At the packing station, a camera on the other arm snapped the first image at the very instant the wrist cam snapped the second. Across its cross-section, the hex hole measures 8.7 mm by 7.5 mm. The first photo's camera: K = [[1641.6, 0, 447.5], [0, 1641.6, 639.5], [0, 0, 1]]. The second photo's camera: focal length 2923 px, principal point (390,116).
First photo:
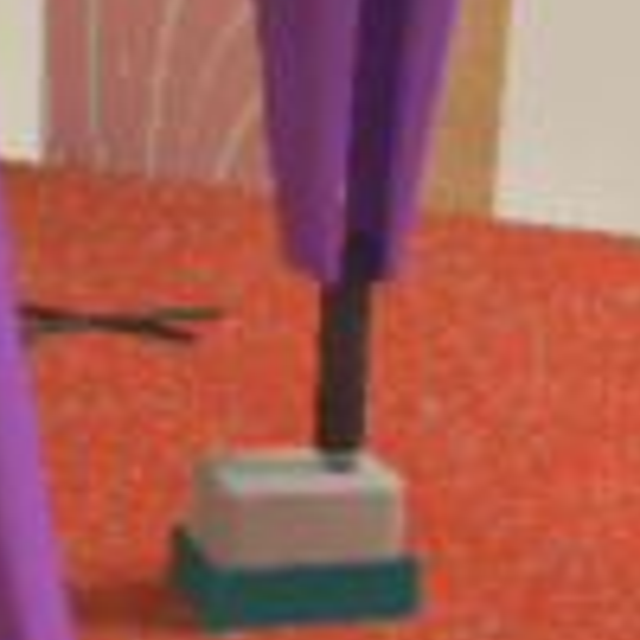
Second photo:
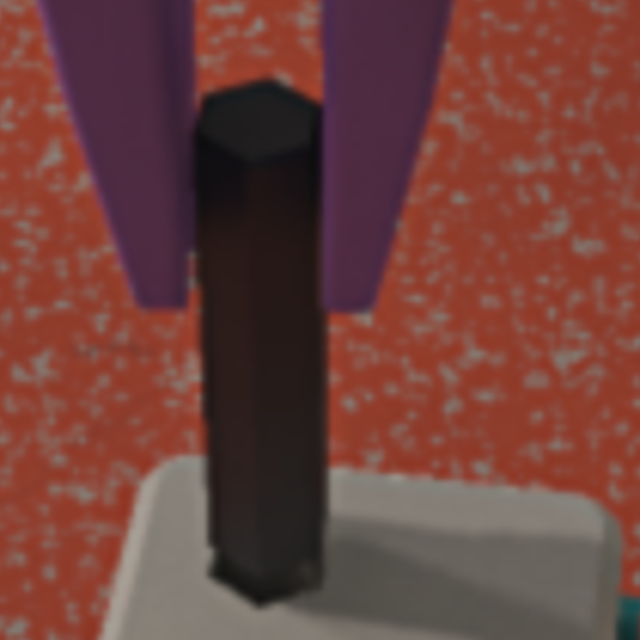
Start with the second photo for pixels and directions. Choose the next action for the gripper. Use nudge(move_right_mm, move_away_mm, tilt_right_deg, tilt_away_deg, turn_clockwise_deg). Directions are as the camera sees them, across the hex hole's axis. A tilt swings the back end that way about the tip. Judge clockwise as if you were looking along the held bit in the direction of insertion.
nudge(0.0, -0.1, 0, 0, 0)
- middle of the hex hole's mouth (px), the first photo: (336,465)
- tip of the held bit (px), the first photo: (337,453)
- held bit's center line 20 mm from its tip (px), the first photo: (343,332)
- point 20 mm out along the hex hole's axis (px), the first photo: (342,346)
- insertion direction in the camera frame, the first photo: [-0.07, 0.93, 0.36]
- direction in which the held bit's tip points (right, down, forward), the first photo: [-0.07, 0.93, 0.36]
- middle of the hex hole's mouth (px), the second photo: (270,556)
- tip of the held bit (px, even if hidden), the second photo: (269,532)
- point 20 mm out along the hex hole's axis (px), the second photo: (264,338)
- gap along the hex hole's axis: 2.2 mm
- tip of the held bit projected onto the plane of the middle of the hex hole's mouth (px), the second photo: (270,555)
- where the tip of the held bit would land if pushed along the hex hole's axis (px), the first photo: (336,466)
